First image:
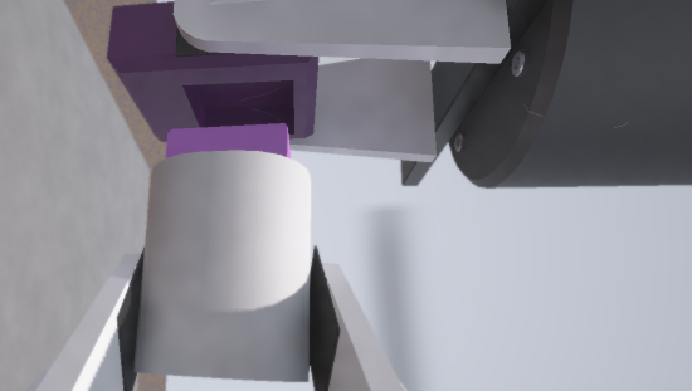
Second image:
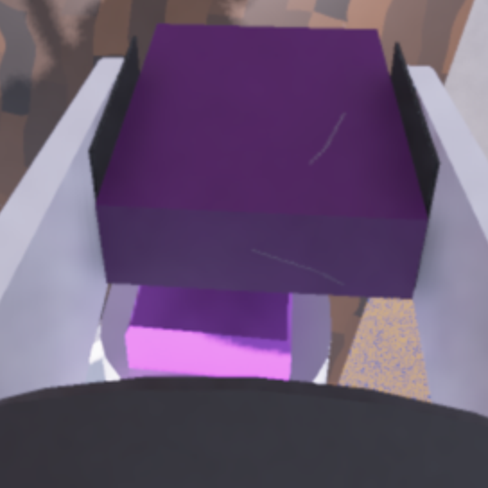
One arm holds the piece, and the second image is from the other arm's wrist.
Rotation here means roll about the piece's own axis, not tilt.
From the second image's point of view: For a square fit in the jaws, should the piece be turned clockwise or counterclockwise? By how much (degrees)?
10° counterclockwise
